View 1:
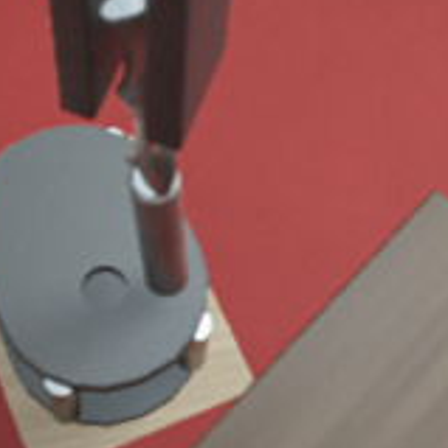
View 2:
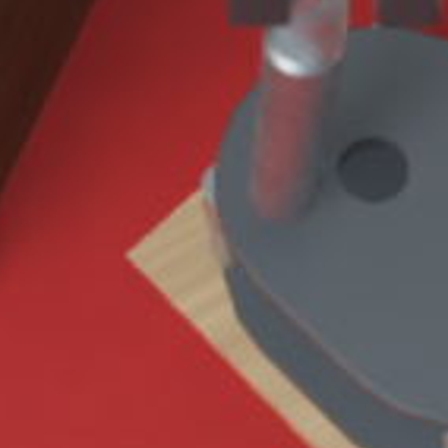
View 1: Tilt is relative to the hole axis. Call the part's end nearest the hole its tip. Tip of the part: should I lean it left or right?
Left.
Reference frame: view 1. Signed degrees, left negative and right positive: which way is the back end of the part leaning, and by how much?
-3.5°
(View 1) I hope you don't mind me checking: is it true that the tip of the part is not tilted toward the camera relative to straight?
No
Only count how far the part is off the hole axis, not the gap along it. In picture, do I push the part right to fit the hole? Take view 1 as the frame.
No
